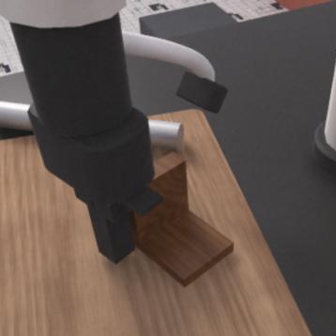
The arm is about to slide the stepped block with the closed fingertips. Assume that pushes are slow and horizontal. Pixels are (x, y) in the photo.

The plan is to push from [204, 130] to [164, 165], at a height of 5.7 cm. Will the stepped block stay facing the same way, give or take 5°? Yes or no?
No
